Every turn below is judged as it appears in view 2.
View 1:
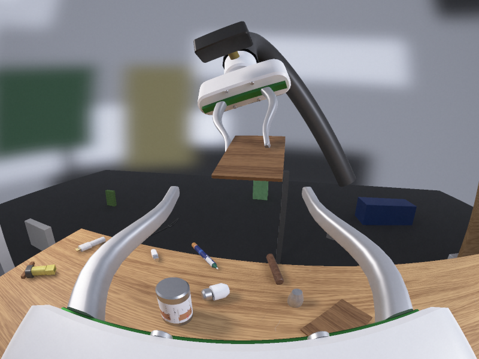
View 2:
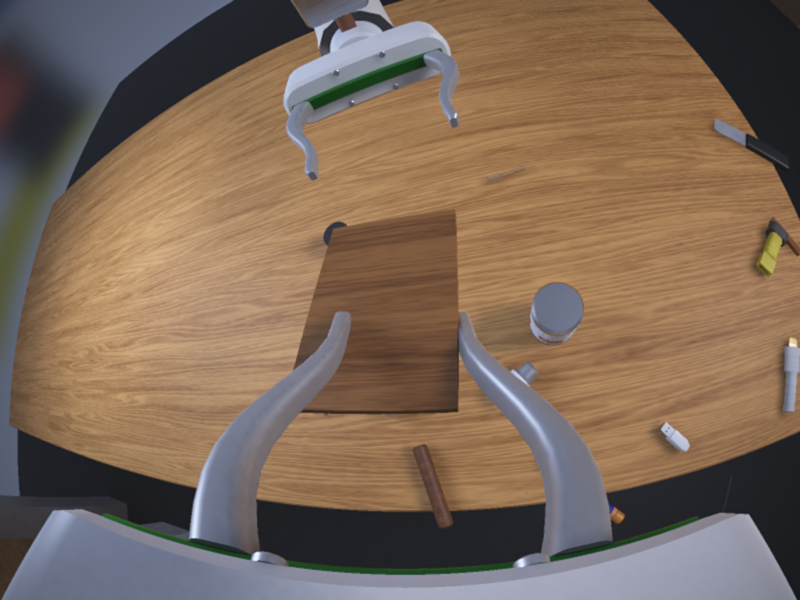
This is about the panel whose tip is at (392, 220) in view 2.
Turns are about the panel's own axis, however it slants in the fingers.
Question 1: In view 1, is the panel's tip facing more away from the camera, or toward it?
Toward

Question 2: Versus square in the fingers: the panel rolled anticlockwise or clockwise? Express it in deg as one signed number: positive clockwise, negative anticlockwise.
-15

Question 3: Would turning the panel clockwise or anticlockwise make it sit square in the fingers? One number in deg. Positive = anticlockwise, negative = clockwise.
-15
